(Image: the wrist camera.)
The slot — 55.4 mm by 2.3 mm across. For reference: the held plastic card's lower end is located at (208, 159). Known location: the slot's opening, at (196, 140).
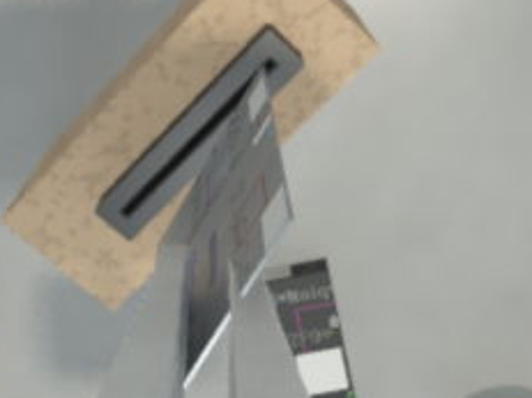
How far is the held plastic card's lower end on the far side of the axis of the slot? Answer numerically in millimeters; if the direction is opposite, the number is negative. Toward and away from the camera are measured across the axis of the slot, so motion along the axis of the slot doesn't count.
3

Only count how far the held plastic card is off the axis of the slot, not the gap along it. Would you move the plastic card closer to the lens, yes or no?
Yes

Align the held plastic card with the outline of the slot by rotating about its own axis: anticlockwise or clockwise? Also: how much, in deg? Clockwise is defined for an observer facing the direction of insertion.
Clockwise, 14°

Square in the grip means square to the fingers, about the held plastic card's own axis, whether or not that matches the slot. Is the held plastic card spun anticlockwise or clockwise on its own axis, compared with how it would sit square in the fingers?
Clockwise

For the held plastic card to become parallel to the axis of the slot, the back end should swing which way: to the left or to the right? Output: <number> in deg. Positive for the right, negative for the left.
-2

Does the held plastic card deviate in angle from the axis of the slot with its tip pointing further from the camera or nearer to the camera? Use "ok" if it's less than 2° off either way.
ok
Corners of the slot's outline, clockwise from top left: (269, 59), (276, 65), (127, 217), (121, 211)
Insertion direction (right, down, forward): [0.02, -0.34, 0.94]
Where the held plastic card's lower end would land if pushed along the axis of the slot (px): (209, 154)
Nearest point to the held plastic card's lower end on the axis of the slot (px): (195, 146)
